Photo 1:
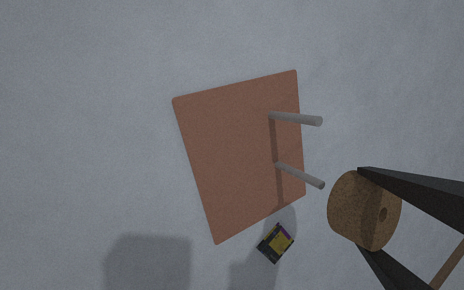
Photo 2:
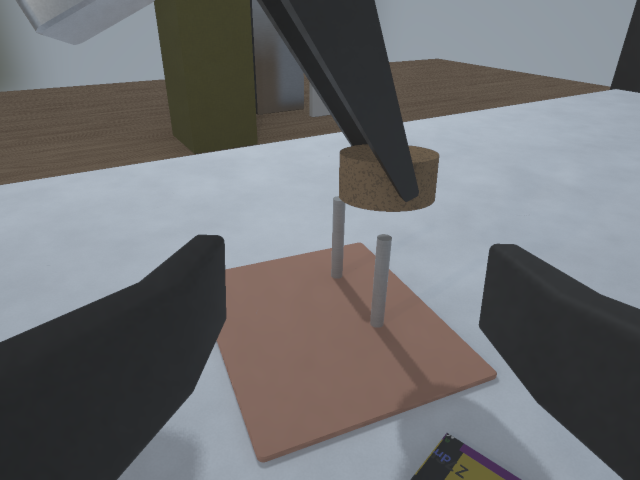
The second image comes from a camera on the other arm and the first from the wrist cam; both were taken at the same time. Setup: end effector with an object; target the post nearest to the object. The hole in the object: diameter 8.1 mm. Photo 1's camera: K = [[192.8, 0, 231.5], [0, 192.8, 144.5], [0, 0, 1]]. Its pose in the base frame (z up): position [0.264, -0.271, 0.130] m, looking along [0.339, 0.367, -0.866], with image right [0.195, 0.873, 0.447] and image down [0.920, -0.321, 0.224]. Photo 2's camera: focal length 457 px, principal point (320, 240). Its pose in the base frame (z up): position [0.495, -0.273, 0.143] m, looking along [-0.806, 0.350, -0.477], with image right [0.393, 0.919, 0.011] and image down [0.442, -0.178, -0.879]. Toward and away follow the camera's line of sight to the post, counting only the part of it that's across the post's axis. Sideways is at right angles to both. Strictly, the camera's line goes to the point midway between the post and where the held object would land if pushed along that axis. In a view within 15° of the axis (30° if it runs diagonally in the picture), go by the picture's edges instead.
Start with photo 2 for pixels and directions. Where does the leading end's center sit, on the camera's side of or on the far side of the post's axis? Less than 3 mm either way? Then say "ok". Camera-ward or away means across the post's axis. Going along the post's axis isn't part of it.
ok
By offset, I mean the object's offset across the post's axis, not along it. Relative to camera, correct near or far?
Far
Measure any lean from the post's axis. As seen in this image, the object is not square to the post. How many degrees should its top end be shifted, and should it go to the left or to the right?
2 degrees, to the right
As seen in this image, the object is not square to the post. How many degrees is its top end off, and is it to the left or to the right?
2 degrees, to the left
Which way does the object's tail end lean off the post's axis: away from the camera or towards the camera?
Away
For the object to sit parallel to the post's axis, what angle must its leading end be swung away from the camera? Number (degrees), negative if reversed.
6
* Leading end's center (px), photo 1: (348, 201)
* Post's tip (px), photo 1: (321, 185)
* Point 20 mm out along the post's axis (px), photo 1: (350, 198)
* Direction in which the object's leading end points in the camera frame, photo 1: [-0.45, -0.11, 0.88]
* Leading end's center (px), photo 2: (386, 197)
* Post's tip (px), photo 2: (384, 237)
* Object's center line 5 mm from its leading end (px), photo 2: (386, 185)
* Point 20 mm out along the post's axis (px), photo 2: (388, 194)
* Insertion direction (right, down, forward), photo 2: [-0.01, 0.88, 0.48]
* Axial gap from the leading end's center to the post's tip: 19.8 mm
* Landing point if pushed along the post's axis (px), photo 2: (382, 239)
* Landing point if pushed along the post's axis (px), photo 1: (320, 188)
